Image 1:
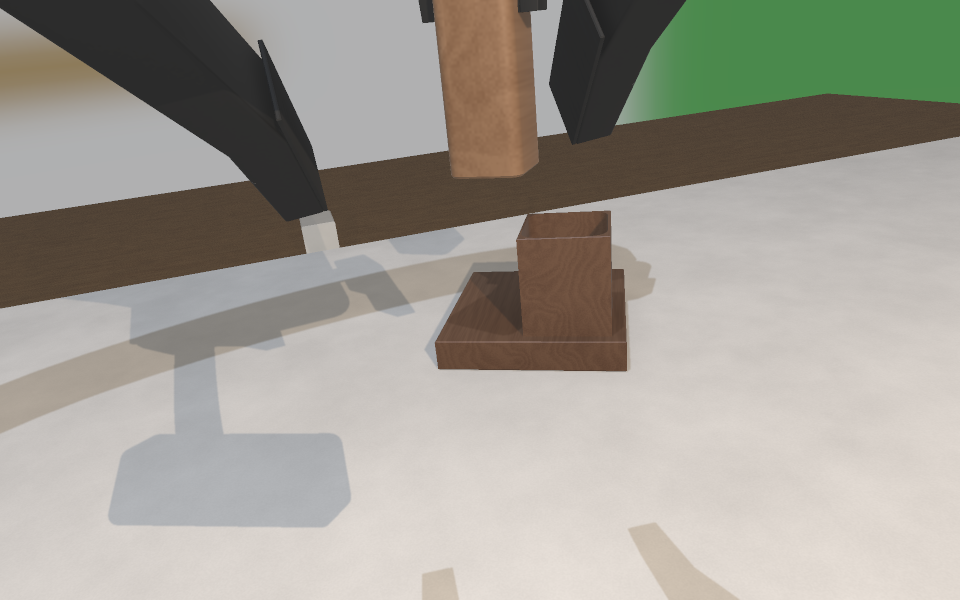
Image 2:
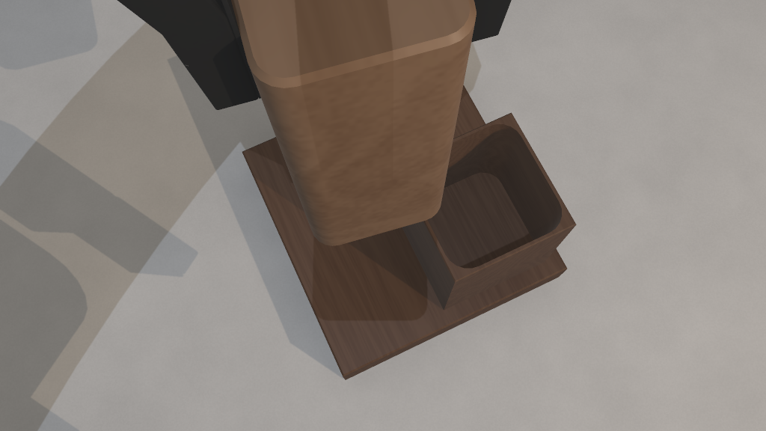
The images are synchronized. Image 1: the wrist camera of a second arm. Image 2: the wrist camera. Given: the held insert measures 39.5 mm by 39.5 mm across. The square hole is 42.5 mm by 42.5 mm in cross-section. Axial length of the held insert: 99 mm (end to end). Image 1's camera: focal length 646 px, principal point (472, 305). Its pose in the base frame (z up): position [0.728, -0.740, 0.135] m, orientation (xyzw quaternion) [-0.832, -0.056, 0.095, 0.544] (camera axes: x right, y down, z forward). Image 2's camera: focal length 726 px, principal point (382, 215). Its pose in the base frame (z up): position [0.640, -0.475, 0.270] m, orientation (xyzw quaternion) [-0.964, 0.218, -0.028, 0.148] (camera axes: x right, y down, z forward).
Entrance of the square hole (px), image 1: (565, 224)
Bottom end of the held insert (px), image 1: (496, 170)
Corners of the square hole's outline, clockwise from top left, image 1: (529, 214), (608, 211), (607, 235), (519, 238)
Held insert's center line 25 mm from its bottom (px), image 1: (492, 122)
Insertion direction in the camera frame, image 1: [0.10, 0.92, 0.39]
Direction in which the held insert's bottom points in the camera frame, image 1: [0.09, 0.92, 0.38]
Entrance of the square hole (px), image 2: (484, 194)
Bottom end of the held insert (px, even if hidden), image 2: (364, 173)
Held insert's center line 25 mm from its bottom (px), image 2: (360, 139)
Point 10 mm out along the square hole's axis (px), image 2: (488, 183)
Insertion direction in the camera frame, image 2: [0.01, 0.30, 0.95]
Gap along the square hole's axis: 26 mm
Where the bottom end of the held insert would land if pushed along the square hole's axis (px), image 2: (367, 201)
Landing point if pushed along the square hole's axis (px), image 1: (500, 218)
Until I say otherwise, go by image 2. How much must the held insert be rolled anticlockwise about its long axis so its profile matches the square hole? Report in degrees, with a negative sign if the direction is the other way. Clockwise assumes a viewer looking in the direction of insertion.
9
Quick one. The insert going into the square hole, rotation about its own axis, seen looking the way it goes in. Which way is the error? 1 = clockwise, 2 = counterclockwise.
1
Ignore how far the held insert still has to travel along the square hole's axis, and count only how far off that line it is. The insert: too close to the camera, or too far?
Too close
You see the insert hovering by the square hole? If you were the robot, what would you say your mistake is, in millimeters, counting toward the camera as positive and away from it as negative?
+8 mm
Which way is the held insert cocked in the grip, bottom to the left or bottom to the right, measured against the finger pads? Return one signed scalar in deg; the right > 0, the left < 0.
0
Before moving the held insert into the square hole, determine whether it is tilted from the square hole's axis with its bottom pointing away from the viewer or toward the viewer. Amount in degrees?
Toward, 1°
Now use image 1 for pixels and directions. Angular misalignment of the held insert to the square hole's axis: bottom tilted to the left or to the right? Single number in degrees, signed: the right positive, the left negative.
0
